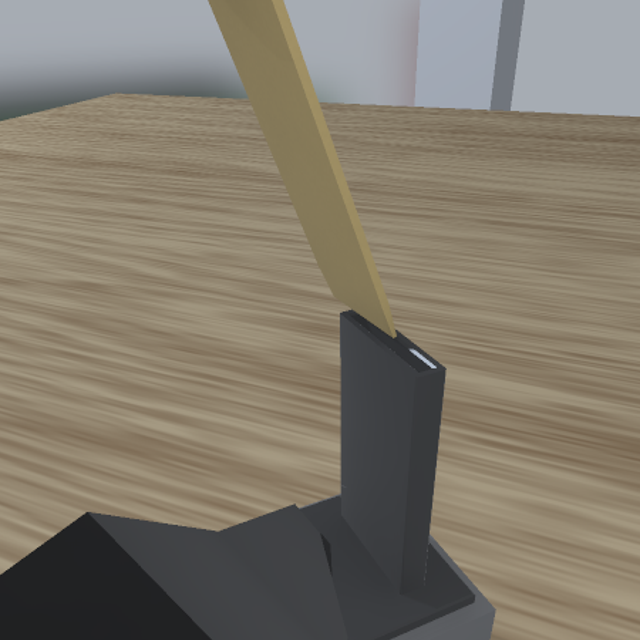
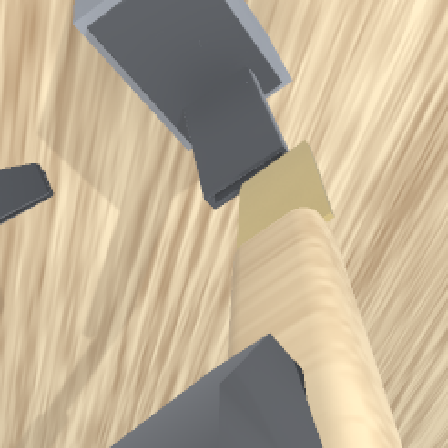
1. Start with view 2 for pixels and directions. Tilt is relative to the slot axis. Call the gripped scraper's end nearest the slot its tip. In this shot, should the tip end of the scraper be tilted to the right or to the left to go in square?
It should be tilted to the left.
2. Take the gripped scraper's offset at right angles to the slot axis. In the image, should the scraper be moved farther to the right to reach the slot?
No
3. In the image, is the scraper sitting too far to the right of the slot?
Yes
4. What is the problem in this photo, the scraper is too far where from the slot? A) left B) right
B
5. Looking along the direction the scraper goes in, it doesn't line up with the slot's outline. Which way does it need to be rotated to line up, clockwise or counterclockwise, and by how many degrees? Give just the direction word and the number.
clockwise 2.3
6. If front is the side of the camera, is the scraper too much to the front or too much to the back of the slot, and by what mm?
Too much to the front, 3.0 mm.
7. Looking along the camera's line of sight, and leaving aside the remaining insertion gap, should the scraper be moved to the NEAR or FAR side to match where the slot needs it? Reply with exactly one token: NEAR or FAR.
FAR
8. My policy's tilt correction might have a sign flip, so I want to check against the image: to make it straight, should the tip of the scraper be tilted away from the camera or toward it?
The tip should be tilted toward the camera.
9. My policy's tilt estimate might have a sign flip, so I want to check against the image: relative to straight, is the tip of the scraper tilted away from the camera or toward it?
The tip is tilted away from the camera.
